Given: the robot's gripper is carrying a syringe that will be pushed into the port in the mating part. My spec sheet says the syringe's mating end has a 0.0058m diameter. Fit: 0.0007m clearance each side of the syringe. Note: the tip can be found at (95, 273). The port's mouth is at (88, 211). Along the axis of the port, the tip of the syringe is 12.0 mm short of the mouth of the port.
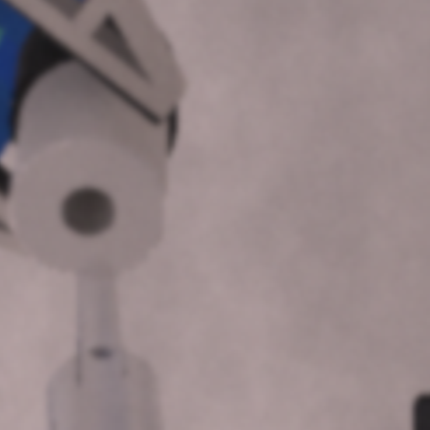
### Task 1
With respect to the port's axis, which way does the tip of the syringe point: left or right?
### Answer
Left

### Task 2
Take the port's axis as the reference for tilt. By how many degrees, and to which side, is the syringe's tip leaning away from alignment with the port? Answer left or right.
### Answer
4 degrees, left

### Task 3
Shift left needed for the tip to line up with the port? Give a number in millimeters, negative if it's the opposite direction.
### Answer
1.3

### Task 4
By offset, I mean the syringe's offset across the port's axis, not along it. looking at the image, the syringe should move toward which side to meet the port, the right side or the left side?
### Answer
the left side

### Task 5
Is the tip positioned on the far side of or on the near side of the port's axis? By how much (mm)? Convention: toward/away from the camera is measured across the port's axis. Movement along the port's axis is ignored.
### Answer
1.6 mm to the far side

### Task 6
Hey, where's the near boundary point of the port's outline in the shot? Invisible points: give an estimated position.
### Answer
(89, 187)

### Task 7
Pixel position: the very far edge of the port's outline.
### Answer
(87, 236)

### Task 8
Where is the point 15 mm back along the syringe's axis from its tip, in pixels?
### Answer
(100, 343)

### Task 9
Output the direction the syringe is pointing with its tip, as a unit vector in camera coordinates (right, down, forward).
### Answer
[-0.06, -0.63, 0.77]

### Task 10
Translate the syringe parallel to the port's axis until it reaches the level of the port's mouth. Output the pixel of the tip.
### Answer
(98, 223)
